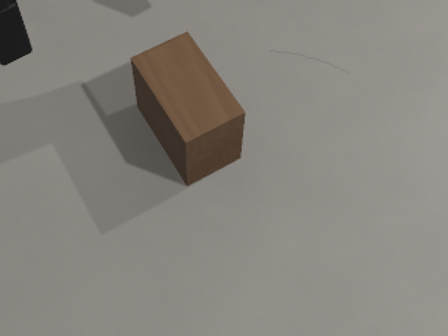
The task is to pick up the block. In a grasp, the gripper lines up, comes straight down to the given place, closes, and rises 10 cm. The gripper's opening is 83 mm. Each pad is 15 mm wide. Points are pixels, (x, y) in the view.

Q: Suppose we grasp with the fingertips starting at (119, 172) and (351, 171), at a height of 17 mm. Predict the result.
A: It slips out as the fingers close.
